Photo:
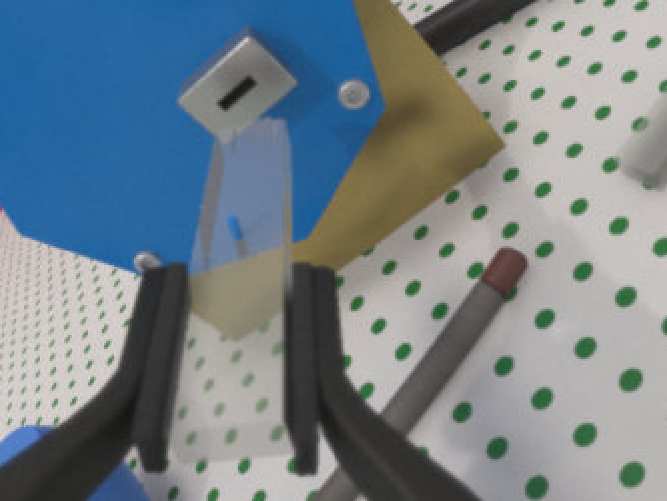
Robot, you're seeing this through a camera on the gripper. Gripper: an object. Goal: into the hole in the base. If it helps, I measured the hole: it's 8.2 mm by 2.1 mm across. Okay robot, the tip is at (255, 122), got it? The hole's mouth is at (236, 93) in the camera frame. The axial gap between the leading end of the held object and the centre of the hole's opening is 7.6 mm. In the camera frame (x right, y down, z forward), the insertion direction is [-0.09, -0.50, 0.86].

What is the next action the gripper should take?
Swing the object's rear end 5° right, pivoting on its tip. Turn it 30° counterclockwise, as seen from its rear end. Shift the object 0.3 cm left and 0.3 cm to the near side. Then slide it straight in.
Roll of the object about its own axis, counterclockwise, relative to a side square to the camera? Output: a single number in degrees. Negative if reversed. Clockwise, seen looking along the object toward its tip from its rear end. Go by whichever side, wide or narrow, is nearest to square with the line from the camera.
+18
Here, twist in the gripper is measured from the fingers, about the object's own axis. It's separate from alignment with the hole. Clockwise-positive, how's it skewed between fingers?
-11°
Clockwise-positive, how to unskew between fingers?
+11°
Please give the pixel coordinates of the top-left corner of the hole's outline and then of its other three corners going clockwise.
(218, 103), (248, 76), (255, 83), (225, 110)
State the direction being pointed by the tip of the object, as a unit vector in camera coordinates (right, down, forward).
[-0.01, -0.50, 0.87]
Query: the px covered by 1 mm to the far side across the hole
4.6
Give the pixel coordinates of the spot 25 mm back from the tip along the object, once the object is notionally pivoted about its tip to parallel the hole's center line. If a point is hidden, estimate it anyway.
(262, 195)
